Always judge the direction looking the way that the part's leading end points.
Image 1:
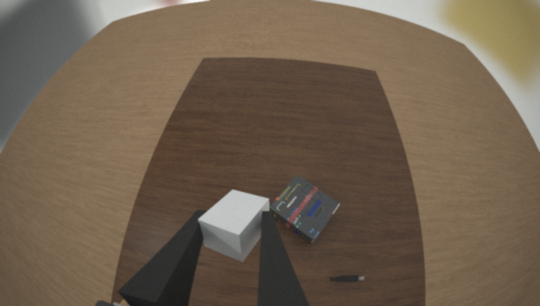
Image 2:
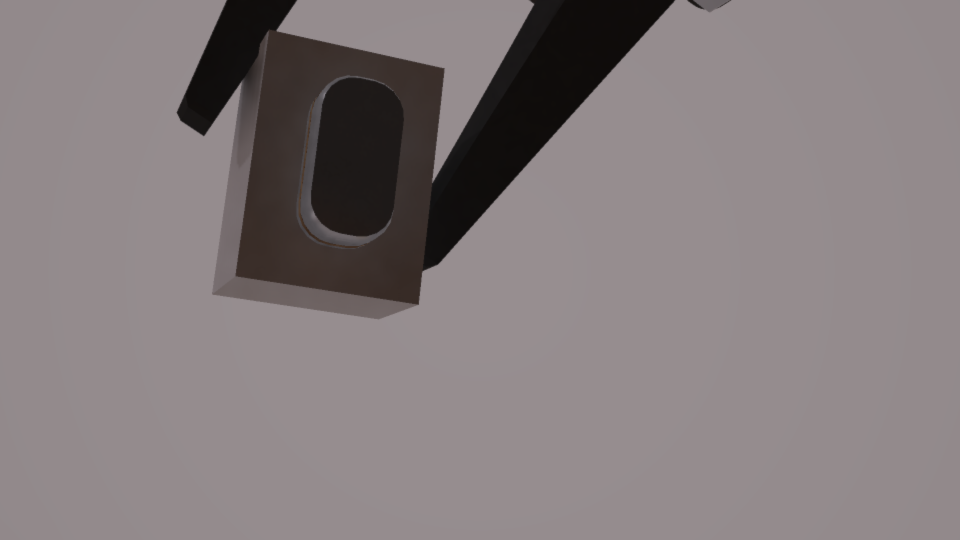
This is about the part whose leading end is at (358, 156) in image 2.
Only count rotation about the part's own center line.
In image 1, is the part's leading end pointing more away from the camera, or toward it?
Away
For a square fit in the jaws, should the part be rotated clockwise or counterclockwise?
Counterclockwise
